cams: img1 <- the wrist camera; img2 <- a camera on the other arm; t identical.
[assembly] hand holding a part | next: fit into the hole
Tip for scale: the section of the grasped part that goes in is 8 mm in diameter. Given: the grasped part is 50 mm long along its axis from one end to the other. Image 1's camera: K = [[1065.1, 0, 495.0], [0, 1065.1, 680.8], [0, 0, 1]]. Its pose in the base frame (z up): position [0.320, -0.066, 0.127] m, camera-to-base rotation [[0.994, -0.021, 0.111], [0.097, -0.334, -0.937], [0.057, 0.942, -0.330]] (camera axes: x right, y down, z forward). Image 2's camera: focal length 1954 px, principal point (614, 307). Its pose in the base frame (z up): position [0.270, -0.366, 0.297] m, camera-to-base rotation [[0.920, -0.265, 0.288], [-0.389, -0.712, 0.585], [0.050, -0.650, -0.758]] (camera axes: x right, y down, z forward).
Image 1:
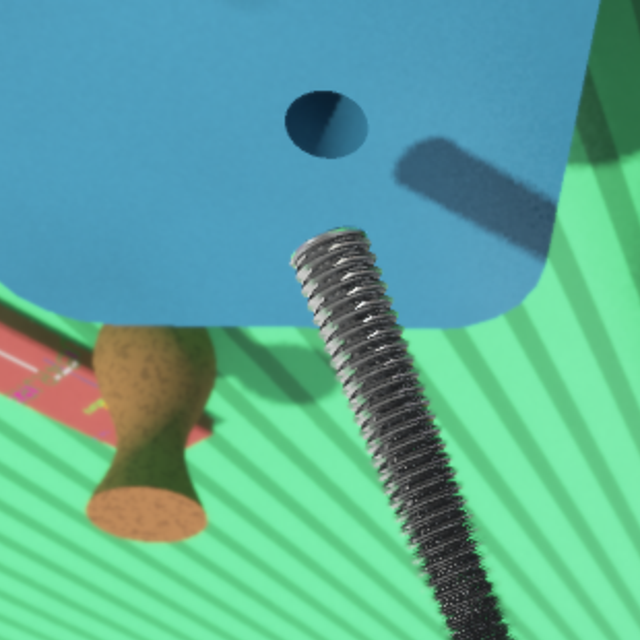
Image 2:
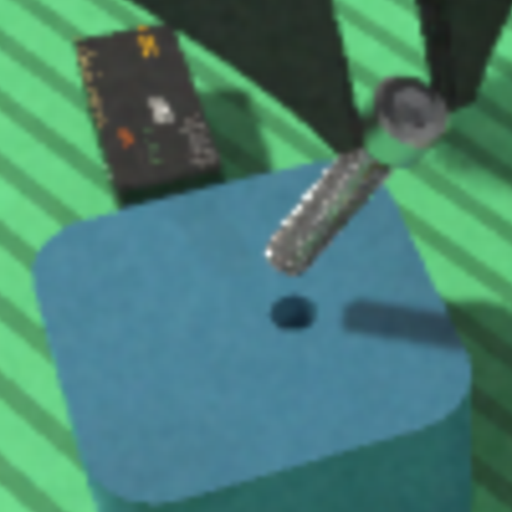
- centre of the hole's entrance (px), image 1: (326, 125)
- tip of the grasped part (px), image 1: (327, 245)
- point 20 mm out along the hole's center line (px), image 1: (327, 291)
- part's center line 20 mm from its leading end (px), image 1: (405, 445)
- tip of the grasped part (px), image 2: (287, 256)
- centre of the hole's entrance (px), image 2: (293, 313)
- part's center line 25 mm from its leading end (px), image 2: (346, 186)
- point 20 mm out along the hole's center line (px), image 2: (284, 234)
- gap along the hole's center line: 14.7 mm
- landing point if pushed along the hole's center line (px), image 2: (293, 313)
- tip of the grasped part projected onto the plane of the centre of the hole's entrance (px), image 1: (326, 126)

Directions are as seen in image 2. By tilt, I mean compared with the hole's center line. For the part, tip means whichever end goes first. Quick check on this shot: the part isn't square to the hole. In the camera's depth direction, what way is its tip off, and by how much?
Away from the camera, 17°

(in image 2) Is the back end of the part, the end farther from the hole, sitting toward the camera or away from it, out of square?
Toward the camera

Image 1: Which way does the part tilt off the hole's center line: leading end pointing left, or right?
left

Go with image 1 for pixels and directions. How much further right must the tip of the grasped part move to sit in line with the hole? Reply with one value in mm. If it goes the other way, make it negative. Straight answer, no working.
0.0

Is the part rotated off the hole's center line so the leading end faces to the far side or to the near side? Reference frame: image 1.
near side

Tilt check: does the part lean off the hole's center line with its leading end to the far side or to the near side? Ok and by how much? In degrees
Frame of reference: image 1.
21° to the near side
